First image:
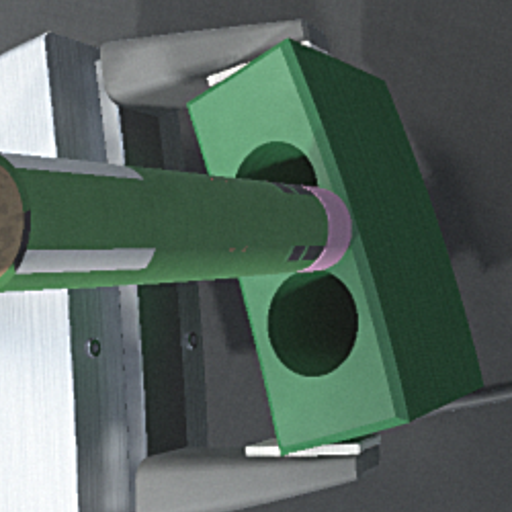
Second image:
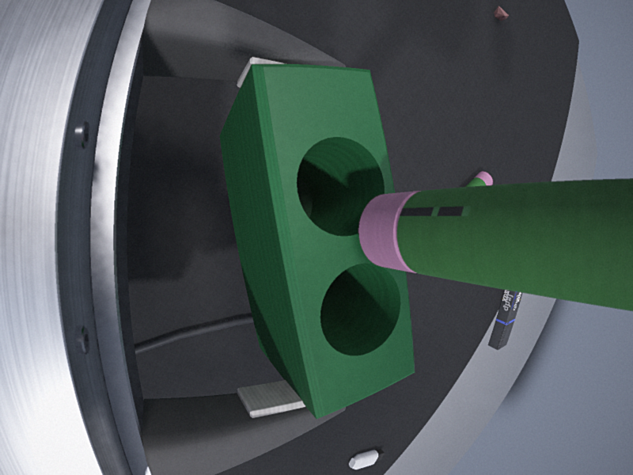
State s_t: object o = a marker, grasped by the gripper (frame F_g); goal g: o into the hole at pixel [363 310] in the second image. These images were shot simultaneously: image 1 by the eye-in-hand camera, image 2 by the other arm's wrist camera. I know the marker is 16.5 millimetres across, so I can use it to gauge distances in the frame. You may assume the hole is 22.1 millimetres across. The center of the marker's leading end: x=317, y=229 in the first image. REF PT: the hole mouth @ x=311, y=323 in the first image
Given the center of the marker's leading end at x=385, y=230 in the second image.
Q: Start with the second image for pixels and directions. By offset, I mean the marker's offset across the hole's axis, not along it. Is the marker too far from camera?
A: Yes
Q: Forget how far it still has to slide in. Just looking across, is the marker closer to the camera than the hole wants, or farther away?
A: farther away
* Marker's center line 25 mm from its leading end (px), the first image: x=260, y=228
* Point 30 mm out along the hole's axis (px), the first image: x=232, y=332
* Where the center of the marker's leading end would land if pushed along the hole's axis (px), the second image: x=381, y=230
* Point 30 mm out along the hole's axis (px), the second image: x=467, y=348
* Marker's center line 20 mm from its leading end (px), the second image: x=456, y=233
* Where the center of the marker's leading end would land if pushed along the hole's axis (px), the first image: x=320, y=229
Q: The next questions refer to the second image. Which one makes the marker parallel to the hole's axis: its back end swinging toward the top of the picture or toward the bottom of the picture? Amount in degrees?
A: 1.4 deg up
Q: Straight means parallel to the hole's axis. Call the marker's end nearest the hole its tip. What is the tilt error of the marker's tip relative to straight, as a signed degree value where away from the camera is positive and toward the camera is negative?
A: -3.7°
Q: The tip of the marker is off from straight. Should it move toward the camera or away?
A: away
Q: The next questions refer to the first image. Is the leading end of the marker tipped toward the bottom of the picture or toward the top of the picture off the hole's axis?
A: Up
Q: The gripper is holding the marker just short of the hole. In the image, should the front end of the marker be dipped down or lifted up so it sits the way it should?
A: down
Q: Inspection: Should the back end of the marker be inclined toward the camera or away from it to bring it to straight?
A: The back end should be inclined 3.6° away from the camera.
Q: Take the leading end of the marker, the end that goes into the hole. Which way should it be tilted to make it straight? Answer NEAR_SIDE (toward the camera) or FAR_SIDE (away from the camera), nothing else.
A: NEAR_SIDE
